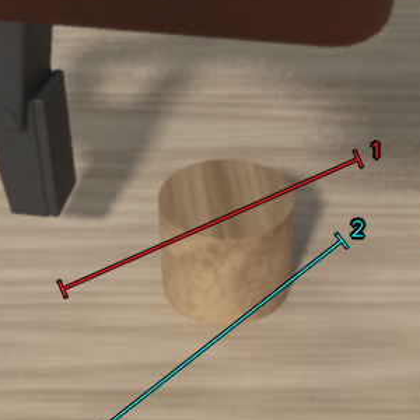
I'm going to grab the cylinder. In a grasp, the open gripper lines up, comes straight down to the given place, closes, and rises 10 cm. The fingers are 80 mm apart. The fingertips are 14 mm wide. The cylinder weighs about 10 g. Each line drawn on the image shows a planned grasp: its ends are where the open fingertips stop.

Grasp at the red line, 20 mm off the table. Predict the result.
It's held firmly, and lifts cleanly.
